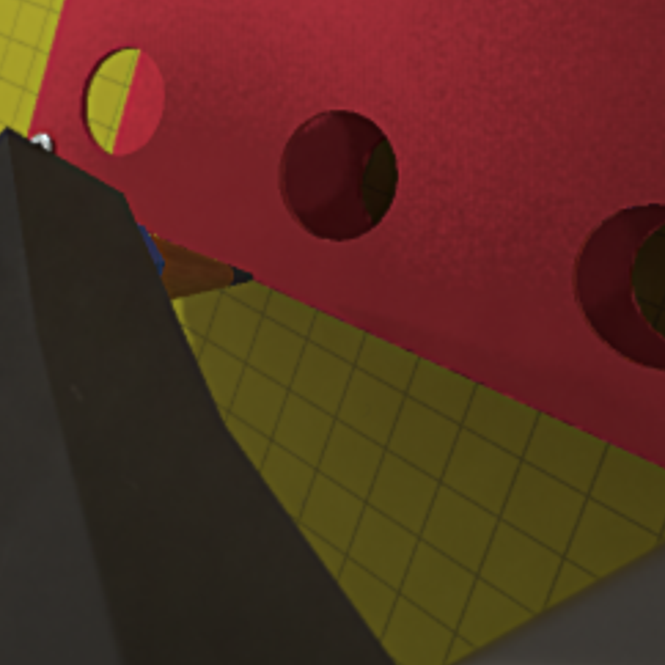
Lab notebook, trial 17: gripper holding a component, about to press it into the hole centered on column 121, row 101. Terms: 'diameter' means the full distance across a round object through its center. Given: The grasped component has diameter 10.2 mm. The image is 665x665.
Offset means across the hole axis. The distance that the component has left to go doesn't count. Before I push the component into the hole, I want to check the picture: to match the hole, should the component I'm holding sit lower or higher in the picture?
higher
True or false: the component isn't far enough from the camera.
True
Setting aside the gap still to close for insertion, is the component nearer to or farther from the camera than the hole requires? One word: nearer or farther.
nearer
